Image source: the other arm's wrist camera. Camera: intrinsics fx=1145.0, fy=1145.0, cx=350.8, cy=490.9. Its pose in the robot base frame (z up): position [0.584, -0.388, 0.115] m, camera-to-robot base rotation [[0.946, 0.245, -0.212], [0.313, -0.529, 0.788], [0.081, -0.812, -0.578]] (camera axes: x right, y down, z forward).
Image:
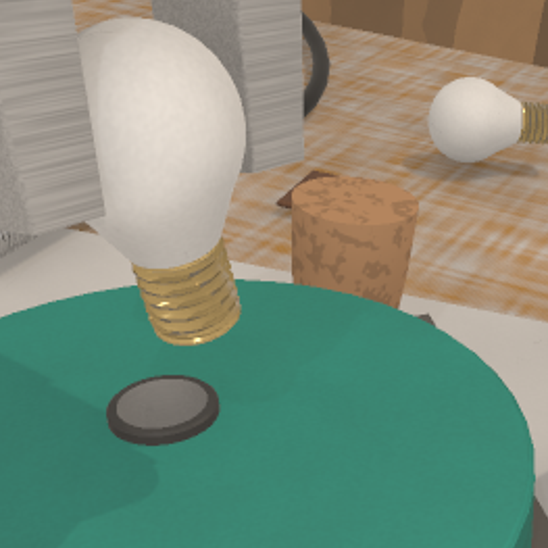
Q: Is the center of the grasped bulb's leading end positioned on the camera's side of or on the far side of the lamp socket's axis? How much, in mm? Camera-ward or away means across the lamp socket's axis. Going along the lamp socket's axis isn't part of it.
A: 12.1 mm to the camera's side
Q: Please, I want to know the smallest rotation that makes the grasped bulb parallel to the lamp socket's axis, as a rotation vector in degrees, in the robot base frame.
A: [-9, 3, -1]
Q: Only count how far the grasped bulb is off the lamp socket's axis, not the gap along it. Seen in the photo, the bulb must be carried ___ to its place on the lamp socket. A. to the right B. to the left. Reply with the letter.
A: B
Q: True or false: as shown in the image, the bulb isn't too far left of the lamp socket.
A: True
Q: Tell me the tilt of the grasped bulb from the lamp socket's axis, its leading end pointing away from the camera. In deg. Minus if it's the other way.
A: +7
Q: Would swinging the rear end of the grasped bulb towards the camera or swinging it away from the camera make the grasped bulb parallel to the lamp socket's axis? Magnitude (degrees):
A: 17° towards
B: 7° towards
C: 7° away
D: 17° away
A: C
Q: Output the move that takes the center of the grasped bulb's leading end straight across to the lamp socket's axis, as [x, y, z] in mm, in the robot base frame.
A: [-11.8, 7.2, -0.9]
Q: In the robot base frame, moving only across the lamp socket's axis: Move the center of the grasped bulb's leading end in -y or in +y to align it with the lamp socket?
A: +y
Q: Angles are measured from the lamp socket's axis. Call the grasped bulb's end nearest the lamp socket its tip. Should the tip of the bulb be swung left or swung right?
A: It should be swung left.
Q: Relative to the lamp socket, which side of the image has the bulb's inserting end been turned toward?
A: Right
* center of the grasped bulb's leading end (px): [197, 319]
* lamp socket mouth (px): [162, 402]
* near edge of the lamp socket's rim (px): [165, 427]
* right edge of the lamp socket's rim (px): [207, 395]
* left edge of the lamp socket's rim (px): [116, 409]
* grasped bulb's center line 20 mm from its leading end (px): [155, 182]
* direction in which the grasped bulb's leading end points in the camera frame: [0.15, 0.70, 0.70]
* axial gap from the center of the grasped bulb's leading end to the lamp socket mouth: 19.1 mm
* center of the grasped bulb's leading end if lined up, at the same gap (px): [140, 285]
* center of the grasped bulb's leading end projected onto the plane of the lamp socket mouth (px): [216, 440]
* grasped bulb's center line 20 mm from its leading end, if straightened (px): [175, 169]
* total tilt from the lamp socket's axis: 10°
